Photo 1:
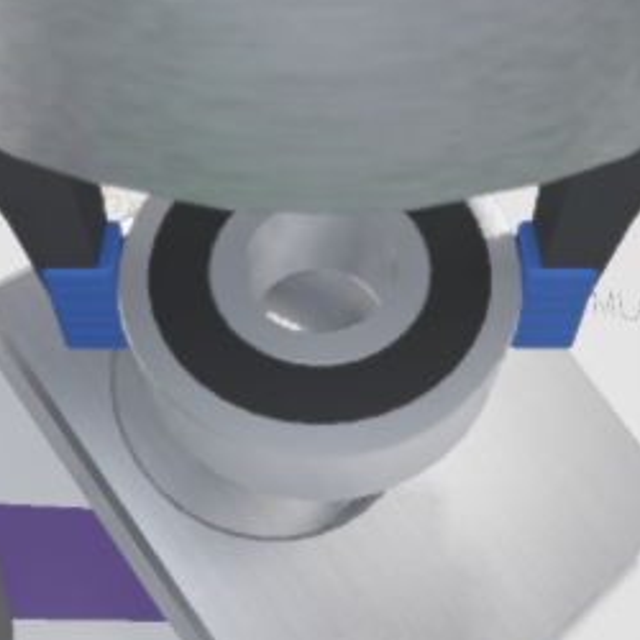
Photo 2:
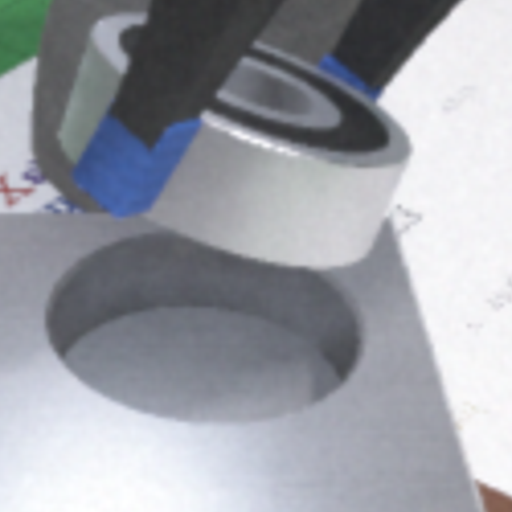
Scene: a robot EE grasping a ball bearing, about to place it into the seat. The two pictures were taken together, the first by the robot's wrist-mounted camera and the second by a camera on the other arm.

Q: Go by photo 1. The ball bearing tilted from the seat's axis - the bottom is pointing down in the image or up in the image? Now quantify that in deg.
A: Down, 8°
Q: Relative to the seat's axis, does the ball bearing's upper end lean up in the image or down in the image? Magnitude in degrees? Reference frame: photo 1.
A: Up, 8°
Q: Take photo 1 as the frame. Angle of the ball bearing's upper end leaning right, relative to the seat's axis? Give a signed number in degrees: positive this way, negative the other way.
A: -18
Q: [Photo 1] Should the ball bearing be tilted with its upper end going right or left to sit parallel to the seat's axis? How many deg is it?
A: Right, 18°
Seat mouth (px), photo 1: x=272, y=379
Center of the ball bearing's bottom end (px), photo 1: x=319, y=326
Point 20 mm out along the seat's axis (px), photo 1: x=311, y=335
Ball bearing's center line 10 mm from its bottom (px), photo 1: x=319, y=286
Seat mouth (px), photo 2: x=205, y=319
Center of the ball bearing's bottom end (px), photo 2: x=217, y=183
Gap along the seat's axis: 23.6 mm
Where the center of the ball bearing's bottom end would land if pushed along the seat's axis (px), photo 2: x=206, y=319
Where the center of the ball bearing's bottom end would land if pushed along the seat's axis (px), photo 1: x=272, y=378
